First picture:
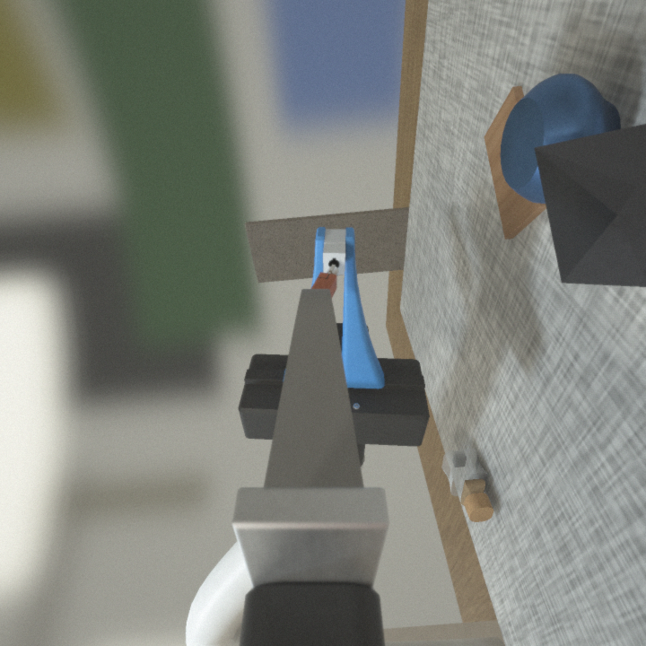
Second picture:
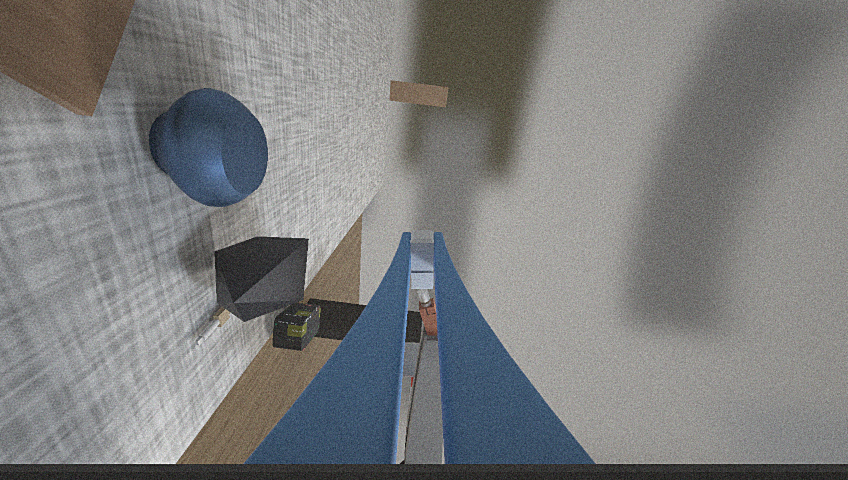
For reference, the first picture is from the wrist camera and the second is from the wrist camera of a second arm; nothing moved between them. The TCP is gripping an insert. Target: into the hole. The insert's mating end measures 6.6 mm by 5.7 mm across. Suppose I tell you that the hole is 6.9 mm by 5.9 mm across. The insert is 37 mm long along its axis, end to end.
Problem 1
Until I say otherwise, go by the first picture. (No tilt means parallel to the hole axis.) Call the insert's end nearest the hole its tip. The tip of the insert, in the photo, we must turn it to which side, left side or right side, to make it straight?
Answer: left
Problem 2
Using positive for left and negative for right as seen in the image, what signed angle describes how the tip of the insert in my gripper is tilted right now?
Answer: -15°
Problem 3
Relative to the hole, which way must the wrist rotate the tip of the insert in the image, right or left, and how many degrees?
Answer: Left, 15 degrees
